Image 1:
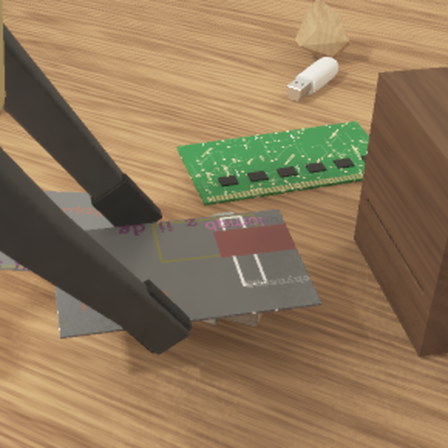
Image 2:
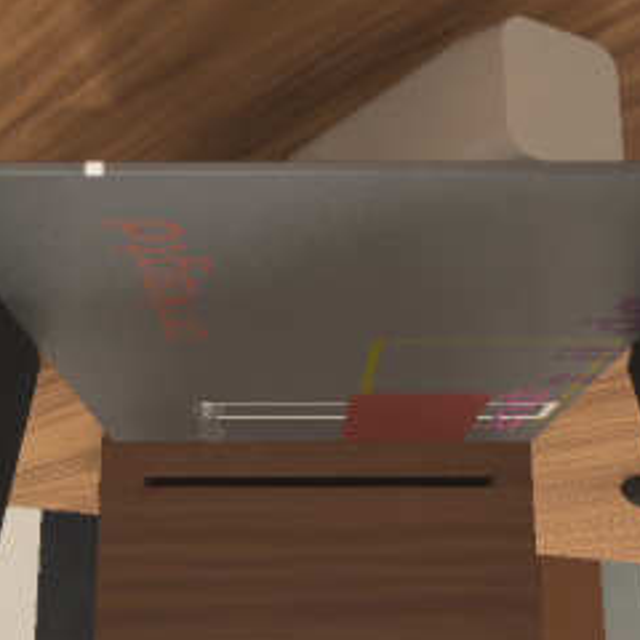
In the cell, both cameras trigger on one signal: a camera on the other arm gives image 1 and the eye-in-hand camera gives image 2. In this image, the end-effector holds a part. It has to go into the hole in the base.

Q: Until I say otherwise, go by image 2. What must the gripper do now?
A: It's lined up and straight, so push it straight in.

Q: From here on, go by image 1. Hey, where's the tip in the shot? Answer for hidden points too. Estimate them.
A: [298, 253]

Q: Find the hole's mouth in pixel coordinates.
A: [392, 242]

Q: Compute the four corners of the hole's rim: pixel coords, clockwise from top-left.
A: [367, 199], [422, 288], [421, 291], [367, 202]

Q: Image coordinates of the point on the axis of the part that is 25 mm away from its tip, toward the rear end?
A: [230, 262]

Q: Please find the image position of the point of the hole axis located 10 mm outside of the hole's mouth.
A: [366, 245]

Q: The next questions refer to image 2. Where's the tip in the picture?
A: [322, 438]

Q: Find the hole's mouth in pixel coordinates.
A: [318, 479]

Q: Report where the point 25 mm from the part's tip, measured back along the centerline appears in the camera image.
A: [327, 395]

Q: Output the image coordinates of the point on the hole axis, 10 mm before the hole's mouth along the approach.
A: [319, 469]

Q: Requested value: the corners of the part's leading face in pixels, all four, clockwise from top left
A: [124, 435], [520, 435], [520, 442], [123, 442]

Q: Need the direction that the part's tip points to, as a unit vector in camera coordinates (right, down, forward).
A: [0.00, 0.24, 0.97]

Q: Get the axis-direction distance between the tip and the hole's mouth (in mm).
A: 35.4

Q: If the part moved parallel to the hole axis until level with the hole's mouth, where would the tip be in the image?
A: [317, 480]

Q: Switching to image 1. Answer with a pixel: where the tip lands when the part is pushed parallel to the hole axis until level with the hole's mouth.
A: [392, 242]

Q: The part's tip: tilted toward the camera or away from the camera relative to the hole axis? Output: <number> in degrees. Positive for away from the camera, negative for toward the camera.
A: 0
